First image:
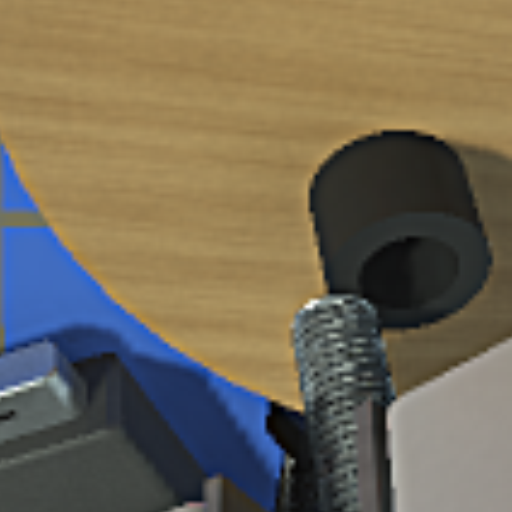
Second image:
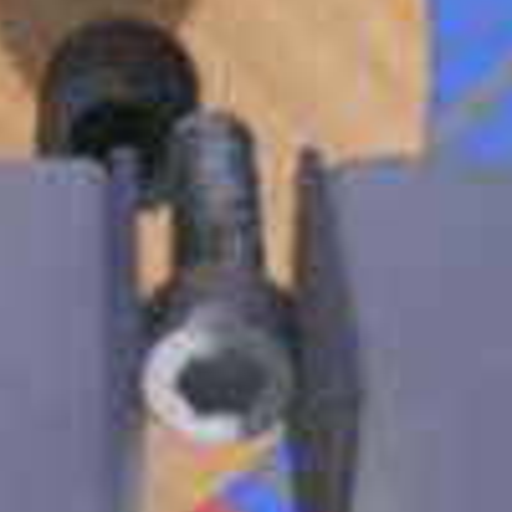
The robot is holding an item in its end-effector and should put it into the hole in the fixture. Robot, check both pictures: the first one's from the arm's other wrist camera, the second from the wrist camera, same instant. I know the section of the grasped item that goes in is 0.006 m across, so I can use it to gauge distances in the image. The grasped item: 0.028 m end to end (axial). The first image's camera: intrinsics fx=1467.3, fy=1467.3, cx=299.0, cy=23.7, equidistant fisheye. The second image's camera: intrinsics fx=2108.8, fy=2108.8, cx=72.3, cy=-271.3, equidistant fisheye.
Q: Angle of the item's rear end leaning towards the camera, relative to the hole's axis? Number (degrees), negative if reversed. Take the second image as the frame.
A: 0

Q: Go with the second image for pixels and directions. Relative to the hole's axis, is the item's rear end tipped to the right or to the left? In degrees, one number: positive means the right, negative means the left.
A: 0

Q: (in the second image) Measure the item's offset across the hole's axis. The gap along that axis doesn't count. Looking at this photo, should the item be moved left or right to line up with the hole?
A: It should be moved left.

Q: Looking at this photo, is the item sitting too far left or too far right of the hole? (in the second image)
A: It's sitting too far right.
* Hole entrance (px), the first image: (409,273)
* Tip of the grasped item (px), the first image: (333,321)
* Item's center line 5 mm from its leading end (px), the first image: (344,377)
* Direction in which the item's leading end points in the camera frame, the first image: [-0.13, -0.58, 0.80]
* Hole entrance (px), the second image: (118,145)
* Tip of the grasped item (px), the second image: (213,147)
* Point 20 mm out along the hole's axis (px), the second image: (108,304)
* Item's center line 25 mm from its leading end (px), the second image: (219,354)
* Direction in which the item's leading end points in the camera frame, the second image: [0.05, -0.28, 0.96]
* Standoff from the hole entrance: 0.2 mm
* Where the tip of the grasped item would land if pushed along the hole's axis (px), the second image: (213,146)
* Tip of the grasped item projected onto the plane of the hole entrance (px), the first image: (333,319)

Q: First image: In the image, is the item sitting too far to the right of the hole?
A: No

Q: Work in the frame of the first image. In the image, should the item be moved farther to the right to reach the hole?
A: Yes

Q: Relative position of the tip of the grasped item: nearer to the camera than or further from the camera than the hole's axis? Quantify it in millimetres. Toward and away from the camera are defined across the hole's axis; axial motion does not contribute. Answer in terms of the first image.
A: Further, 2.8 mm
